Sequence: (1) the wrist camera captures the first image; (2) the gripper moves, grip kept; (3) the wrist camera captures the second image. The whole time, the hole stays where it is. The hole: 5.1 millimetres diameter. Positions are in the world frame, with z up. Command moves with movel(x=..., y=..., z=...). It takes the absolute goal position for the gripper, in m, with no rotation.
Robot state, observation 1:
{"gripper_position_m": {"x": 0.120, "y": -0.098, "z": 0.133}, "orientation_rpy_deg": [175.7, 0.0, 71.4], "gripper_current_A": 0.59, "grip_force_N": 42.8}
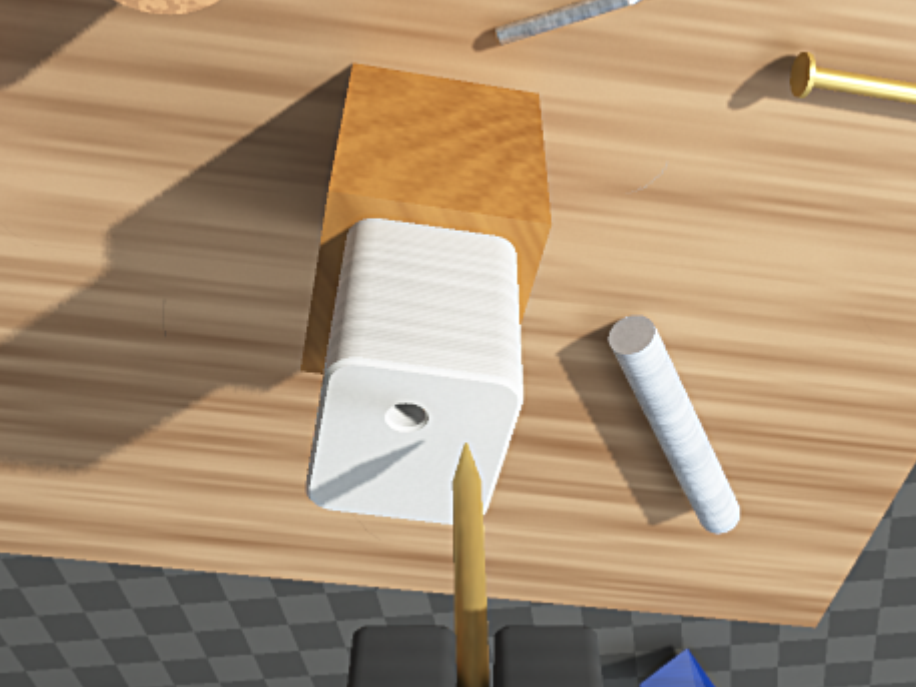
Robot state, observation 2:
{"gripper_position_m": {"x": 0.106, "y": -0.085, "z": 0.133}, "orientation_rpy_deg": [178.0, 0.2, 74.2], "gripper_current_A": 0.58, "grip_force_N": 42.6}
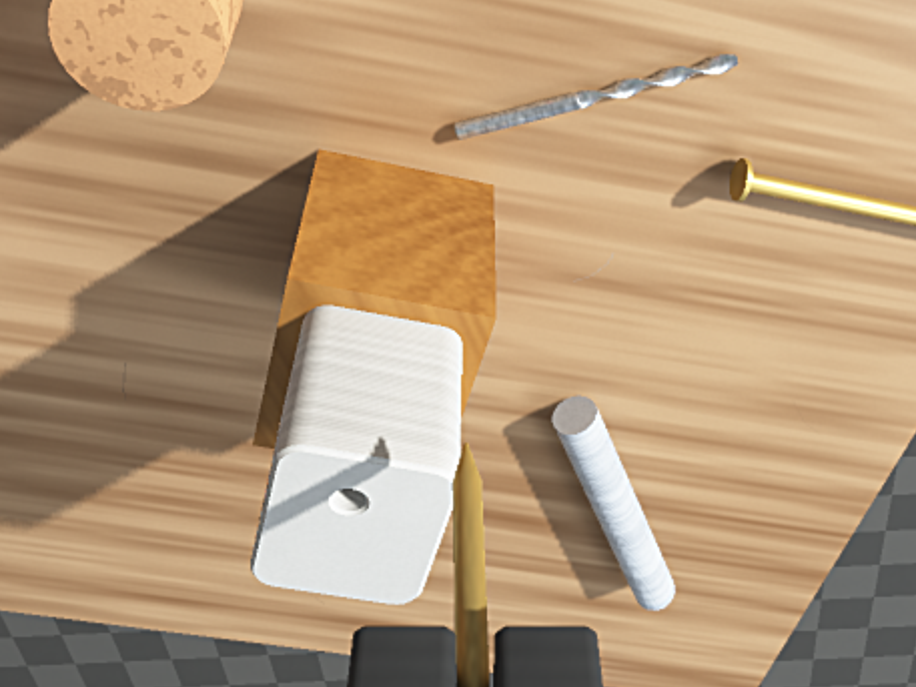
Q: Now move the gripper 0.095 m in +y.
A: movel(x=0.106, y=0.010, z=0.133)
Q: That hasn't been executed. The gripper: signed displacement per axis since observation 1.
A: {"x": -0.014, "y": 0.013, "z": 0.000}
